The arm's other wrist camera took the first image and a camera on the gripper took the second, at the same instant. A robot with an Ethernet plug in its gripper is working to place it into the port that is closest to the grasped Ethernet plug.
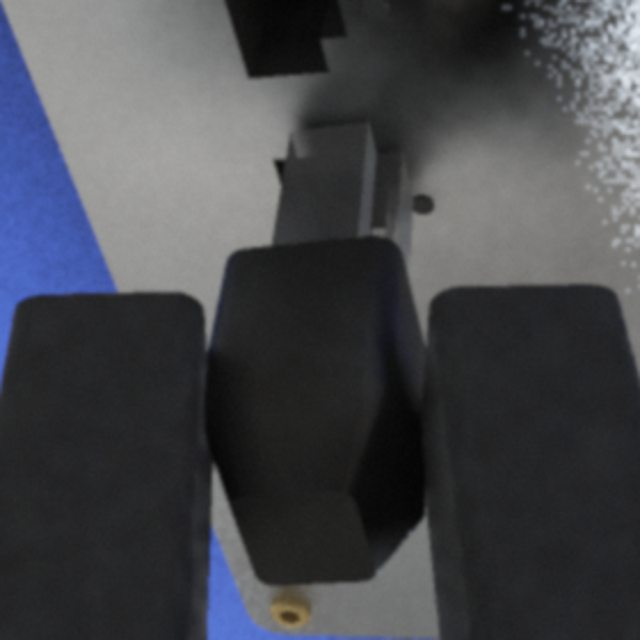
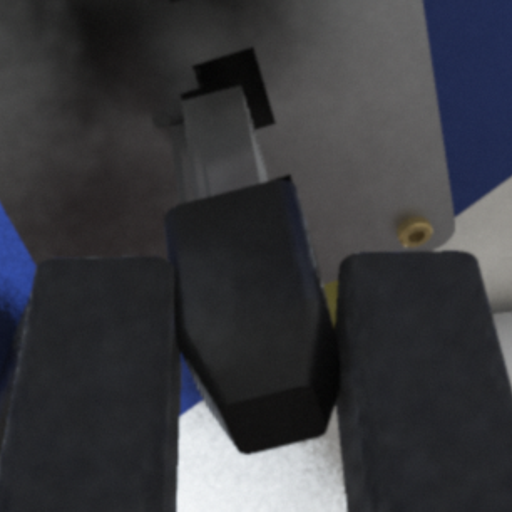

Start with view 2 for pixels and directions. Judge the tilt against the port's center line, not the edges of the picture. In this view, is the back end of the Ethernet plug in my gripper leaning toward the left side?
Yes
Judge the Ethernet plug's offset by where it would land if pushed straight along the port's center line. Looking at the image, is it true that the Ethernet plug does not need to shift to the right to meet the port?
No
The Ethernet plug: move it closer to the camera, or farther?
Closer
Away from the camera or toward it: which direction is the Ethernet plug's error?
Away from the camera.
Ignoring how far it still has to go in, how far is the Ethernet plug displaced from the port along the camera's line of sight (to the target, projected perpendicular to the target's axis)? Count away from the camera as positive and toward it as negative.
+3.7 mm
